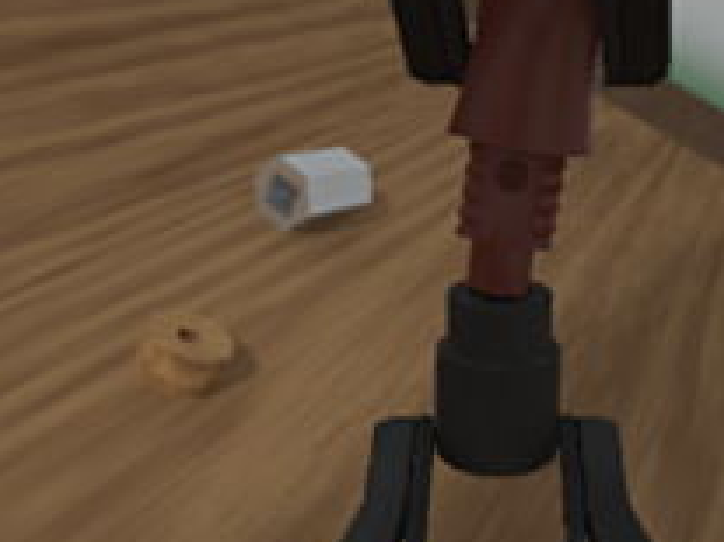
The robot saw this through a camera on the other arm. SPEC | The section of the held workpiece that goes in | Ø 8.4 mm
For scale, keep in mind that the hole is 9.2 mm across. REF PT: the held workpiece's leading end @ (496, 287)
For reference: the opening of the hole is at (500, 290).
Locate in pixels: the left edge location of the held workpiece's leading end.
(466, 283)
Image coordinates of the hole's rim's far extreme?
(500, 280)
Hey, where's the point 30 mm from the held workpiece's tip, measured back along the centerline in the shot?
(534, 54)
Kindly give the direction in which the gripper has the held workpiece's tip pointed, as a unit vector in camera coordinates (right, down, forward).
[-0.16, 0.95, 0.28]
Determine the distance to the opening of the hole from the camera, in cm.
15.3 cm
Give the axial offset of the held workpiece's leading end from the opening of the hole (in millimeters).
1.2 mm
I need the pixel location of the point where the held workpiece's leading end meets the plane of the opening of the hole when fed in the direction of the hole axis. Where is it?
(496, 296)
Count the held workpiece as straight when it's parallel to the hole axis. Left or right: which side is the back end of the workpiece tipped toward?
Right
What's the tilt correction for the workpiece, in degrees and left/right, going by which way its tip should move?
8° right
